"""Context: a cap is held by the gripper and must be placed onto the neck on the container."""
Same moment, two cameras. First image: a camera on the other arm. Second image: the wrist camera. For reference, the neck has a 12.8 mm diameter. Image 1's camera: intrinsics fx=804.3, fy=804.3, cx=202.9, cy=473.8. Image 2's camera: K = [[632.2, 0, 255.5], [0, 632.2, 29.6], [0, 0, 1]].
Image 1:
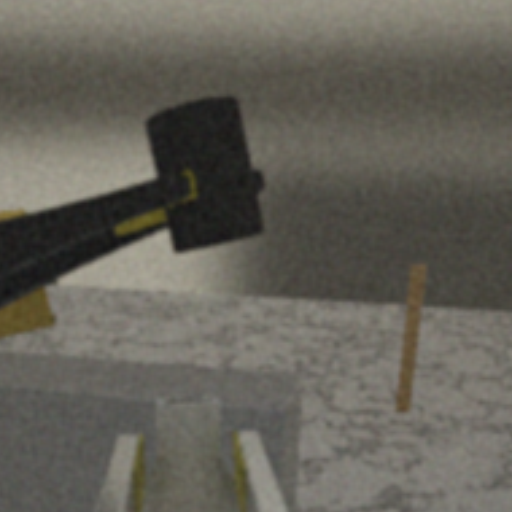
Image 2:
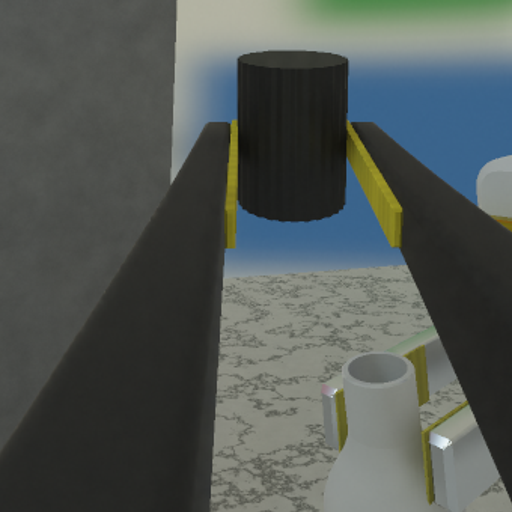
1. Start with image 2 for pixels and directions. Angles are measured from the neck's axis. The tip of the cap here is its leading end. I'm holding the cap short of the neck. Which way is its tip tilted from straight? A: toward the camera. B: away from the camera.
B
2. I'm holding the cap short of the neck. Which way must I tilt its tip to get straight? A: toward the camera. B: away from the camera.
A
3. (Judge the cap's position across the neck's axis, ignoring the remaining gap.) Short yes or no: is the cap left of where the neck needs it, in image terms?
Yes
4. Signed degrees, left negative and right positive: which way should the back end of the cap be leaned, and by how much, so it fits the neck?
-7°
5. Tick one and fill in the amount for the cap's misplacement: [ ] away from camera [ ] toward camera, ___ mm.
Toward camera, 1.2 mm
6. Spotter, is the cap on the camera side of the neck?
Yes
